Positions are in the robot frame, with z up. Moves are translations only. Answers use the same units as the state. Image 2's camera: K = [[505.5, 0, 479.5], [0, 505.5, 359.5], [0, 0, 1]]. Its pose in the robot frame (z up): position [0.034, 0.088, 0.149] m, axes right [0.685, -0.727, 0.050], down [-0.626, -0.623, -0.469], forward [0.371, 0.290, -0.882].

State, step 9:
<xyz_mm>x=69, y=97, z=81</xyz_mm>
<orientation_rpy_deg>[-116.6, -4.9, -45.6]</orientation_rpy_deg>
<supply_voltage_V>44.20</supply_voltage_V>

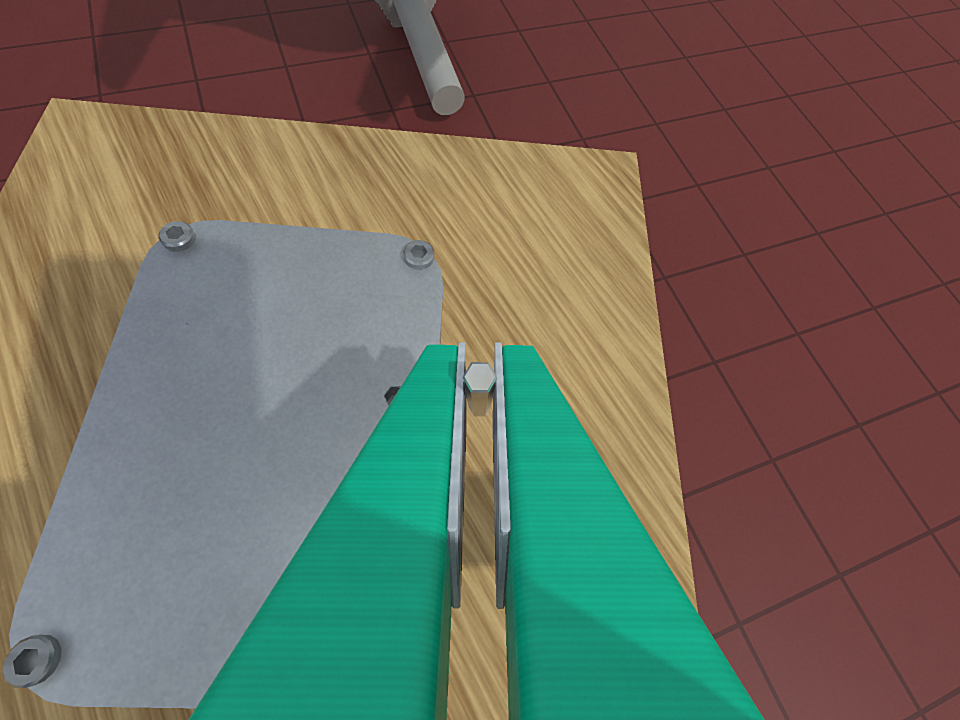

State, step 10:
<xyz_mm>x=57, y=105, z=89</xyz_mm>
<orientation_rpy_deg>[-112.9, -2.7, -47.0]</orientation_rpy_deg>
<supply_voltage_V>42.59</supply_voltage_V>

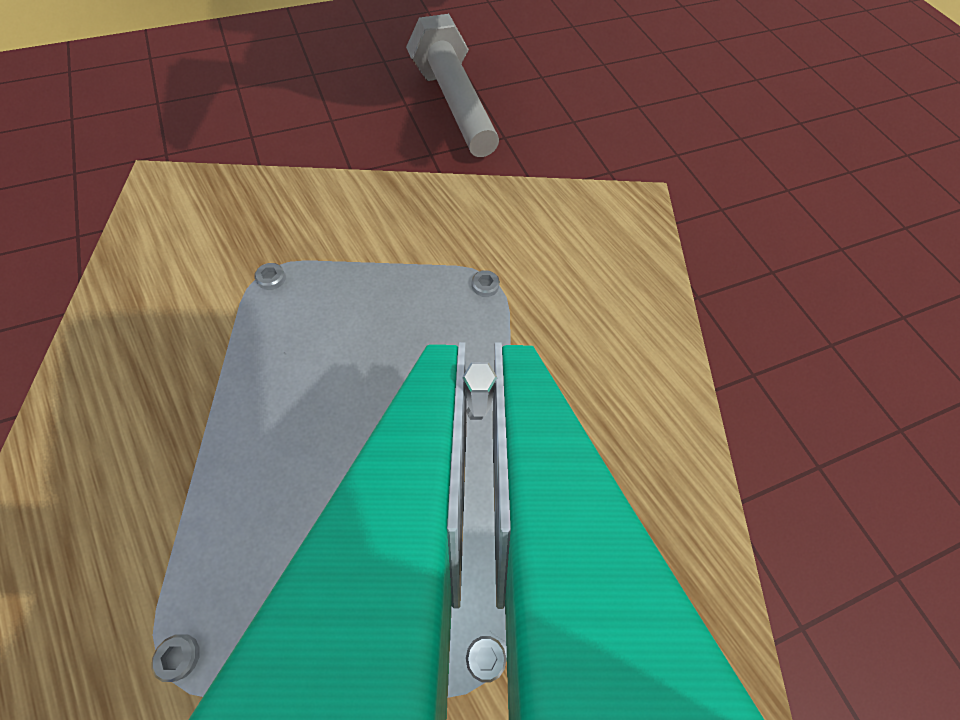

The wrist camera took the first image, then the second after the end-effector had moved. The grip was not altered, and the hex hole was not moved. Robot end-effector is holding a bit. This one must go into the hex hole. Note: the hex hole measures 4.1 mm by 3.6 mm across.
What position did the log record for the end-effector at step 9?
x=69, y=97, z=81
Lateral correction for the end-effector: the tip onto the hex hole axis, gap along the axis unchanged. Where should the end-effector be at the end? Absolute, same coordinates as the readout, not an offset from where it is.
x=61, y=109, z=89
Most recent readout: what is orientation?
[-112.9, -2.7, -47.0]
